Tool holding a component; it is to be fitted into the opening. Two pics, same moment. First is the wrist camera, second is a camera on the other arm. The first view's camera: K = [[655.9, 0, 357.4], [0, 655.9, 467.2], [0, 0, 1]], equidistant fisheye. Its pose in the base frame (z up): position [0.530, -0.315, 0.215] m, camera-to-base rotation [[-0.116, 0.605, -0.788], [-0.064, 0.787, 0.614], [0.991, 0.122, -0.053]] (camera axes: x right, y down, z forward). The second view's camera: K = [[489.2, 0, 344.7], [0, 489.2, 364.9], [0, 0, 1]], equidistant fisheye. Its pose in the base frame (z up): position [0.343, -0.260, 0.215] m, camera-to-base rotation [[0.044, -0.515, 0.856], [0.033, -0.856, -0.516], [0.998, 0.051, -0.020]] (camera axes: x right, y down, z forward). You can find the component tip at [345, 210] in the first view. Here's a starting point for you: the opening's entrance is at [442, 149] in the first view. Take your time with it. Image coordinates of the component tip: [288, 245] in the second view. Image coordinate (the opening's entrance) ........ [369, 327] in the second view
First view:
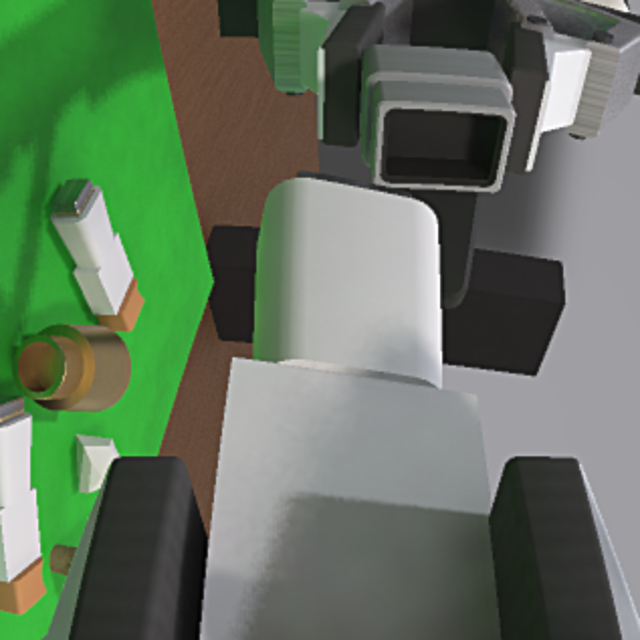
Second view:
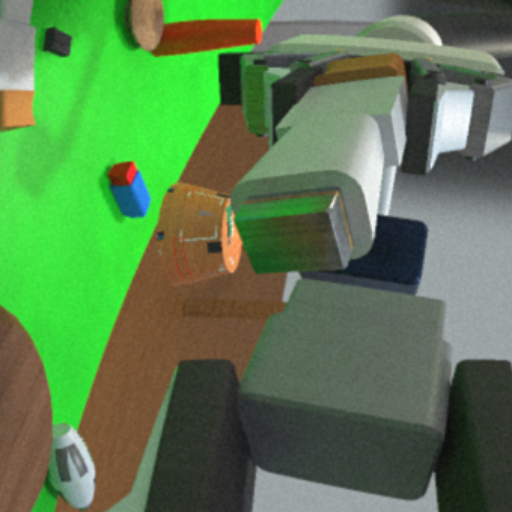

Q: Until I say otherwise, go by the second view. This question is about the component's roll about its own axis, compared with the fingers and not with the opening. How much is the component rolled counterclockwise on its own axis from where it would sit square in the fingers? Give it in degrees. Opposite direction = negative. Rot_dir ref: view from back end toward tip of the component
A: -13

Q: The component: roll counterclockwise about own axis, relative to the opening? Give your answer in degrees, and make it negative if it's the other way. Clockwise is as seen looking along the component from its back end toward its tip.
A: -12

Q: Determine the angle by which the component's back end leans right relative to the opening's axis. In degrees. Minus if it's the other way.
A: -1
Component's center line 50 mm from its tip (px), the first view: [345, 472]
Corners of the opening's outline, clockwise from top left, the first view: [390, 113], [502, 120], [489, 183], [385, 178]
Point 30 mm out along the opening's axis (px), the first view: [470, 256]
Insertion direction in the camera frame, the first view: [-0.04, -0.84, 0.53]
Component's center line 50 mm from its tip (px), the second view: [344, 132]
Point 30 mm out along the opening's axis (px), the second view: [396, 225]
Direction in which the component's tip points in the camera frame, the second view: [-0.19, 0.76, -0.62]
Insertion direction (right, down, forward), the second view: [-0.22, 0.76, -0.62]
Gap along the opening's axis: 11.3 mm
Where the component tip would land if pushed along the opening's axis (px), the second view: [267, 286]
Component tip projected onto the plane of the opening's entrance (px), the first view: [344, 174]

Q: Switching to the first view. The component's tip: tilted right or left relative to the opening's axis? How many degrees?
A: Right, 1°
